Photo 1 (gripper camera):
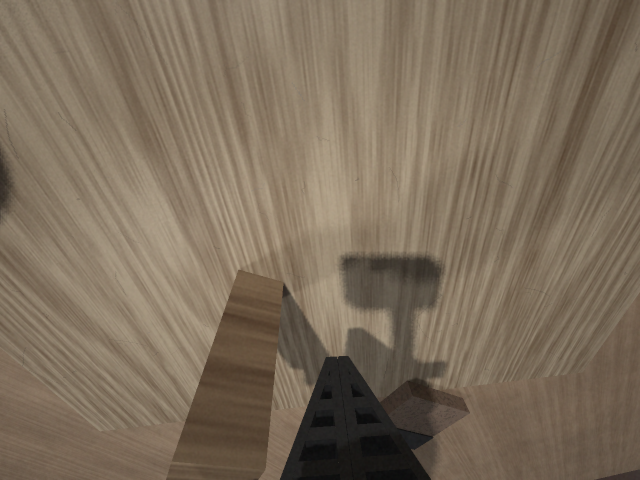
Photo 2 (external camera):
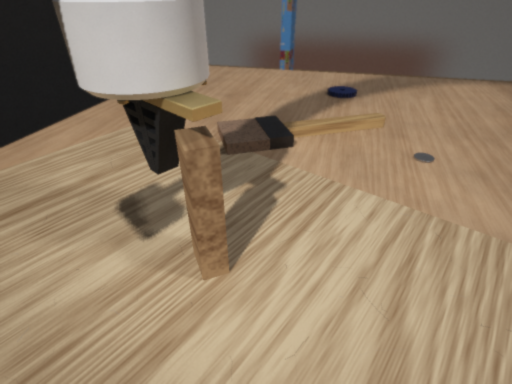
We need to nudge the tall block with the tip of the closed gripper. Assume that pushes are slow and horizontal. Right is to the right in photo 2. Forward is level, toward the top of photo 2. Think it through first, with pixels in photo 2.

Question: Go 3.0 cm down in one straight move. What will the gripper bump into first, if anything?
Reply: Path of the gripper's tip: [164, 168] to [172, 208]
Height above the table: 5.1 cm to 2.1 cm
After 1.3 cm, the body of the gripper hits the tall block at [210, 133].
Answer: The tall block
